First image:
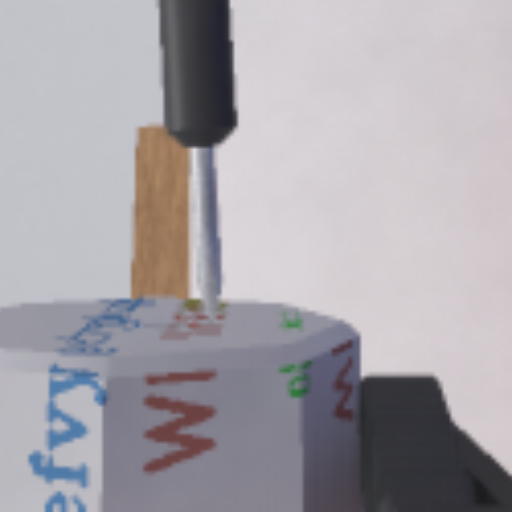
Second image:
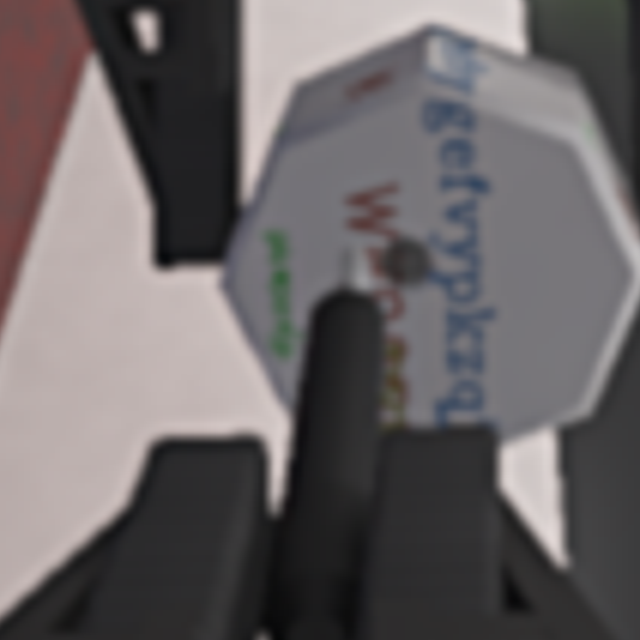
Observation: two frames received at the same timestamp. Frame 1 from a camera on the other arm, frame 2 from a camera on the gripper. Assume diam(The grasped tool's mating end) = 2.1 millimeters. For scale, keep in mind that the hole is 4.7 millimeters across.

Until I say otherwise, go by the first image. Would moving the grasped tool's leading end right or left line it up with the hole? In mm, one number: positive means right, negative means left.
-4
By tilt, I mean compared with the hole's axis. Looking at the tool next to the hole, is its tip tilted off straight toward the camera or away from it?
Its tip is tilted off away from the camera.
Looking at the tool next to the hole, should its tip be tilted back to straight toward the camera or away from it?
Its tip should be tilted back toward the camera.
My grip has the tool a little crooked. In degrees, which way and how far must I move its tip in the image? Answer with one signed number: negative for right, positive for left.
4°
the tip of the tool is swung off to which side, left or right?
right
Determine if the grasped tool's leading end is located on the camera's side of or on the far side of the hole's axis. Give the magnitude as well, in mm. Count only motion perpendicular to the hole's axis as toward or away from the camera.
3 mm to the camera's side
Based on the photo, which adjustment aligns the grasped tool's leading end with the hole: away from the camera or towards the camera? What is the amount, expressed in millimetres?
3 mm away
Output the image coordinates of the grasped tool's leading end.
[212, 322]
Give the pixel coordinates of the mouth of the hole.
[163, 324]
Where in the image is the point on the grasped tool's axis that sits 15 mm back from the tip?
[202, 140]
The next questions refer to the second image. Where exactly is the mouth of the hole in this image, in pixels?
[404, 265]
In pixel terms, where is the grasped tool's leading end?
[355, 244]
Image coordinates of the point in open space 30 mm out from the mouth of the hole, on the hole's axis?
[377, 460]
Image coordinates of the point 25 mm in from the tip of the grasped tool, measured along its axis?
[341, 380]
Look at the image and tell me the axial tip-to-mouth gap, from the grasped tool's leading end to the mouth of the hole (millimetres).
0
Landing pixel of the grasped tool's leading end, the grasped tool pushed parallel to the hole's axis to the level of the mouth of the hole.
[355, 242]
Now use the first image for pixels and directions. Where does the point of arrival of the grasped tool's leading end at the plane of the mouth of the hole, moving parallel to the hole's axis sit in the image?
[212, 327]
